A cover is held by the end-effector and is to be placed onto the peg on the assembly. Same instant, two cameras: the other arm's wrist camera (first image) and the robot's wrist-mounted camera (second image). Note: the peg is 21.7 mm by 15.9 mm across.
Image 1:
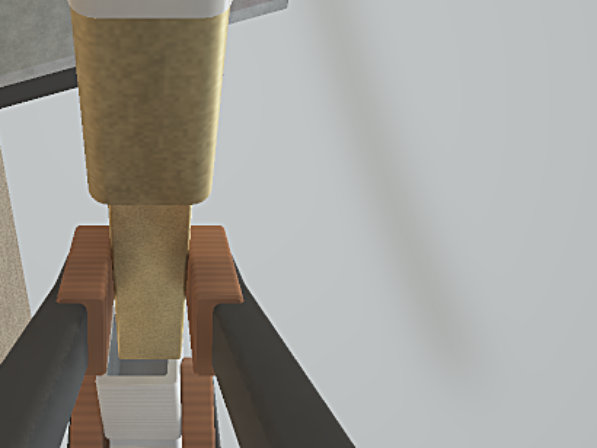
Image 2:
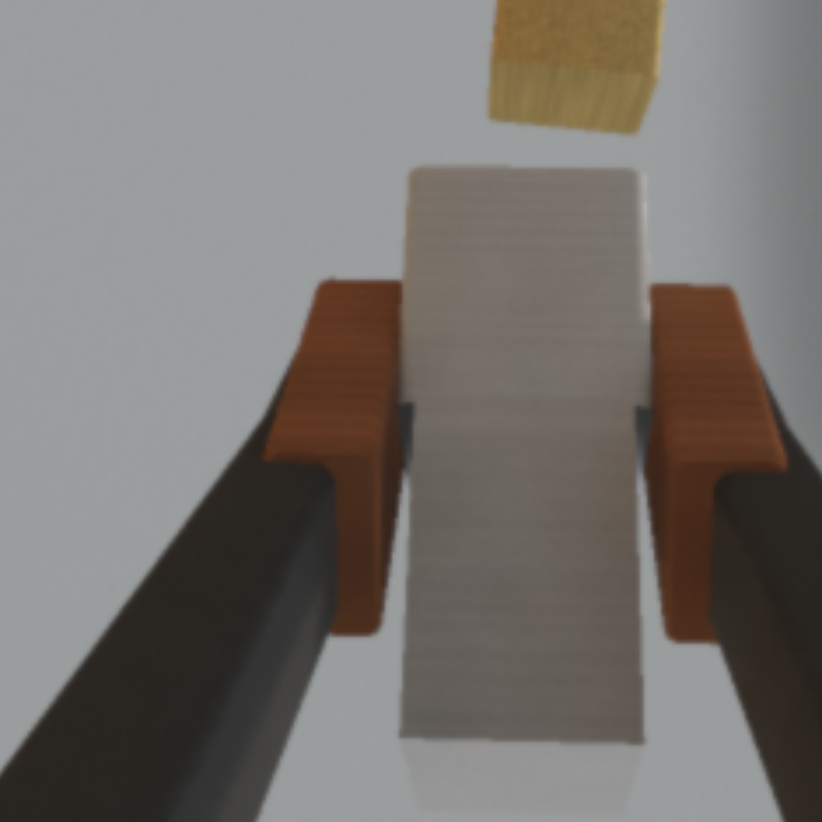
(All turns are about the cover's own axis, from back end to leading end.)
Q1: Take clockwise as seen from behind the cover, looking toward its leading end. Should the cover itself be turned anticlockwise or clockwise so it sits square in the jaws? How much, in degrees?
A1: 0°
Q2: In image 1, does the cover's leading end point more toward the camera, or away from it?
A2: Toward
